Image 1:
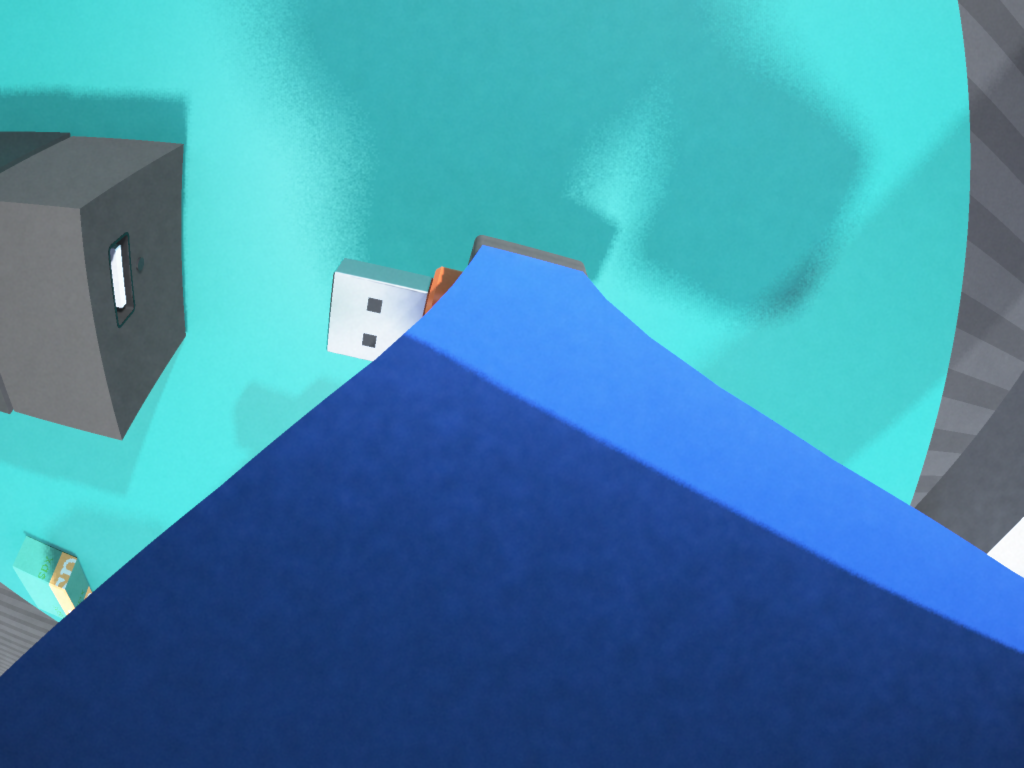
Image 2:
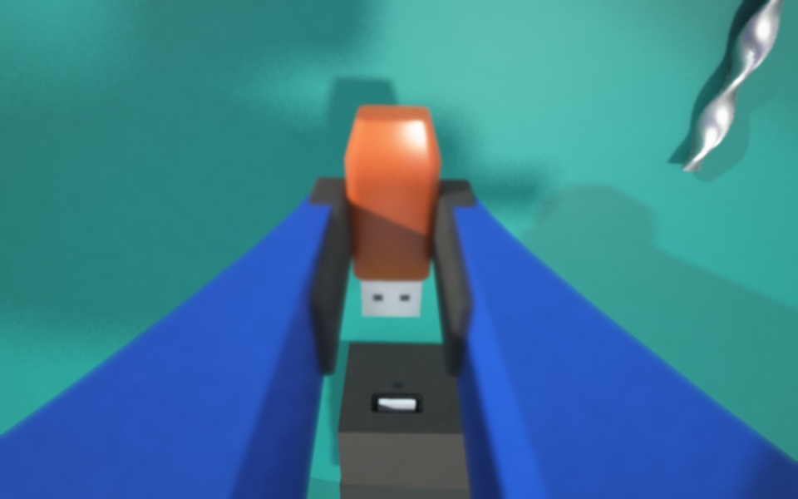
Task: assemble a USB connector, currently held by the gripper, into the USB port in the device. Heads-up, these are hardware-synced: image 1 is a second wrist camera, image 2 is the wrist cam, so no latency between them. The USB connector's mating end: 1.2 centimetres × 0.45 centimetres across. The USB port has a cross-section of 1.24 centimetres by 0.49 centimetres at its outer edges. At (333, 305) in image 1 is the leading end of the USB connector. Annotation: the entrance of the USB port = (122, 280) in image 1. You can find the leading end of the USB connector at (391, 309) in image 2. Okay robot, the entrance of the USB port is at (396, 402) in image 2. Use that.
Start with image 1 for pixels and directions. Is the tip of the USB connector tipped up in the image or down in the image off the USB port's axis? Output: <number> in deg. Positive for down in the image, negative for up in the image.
-2
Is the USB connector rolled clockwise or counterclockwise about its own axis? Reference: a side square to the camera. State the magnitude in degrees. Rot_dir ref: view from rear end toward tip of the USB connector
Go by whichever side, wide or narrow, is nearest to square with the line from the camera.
Counterclockwise, 32°
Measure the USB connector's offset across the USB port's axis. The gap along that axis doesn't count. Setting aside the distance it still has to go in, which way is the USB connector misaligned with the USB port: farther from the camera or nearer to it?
Nearer
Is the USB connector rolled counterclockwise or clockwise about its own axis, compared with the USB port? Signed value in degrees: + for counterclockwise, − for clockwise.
0
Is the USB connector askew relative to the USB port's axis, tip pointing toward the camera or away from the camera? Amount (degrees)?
Away, 5°
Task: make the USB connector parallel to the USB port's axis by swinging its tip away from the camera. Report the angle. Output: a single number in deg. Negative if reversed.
-5
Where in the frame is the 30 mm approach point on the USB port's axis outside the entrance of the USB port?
(314, 314)
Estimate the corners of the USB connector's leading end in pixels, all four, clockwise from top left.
(343, 256), (334, 333), (325, 352), (333, 271)
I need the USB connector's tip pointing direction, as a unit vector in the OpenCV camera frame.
[-0.96, -0.22, -0.17]
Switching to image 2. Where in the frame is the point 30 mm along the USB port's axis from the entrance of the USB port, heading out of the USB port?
(402, 315)
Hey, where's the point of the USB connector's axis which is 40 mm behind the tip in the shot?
(393, 121)
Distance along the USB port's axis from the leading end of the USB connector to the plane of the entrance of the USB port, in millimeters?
32.5 mm
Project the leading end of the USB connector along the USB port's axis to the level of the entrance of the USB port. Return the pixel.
(387, 405)
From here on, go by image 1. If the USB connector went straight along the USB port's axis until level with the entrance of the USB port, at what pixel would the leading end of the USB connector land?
(117, 268)
